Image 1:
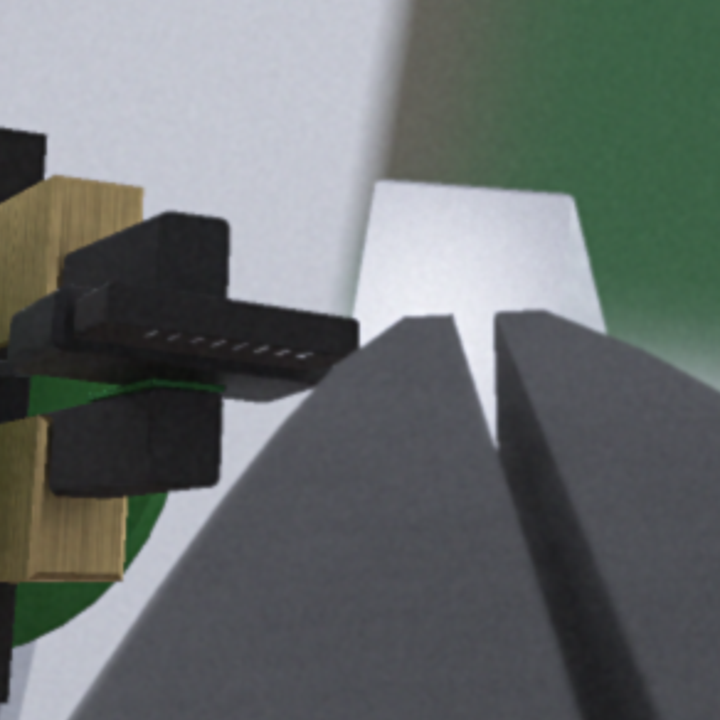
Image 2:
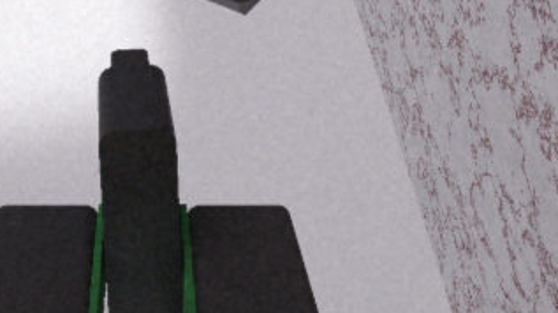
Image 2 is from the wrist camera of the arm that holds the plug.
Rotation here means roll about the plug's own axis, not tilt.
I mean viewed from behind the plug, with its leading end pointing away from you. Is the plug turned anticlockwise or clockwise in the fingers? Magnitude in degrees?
anticlockwise, 3°

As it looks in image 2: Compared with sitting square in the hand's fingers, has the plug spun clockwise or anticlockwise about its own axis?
anticlockwise
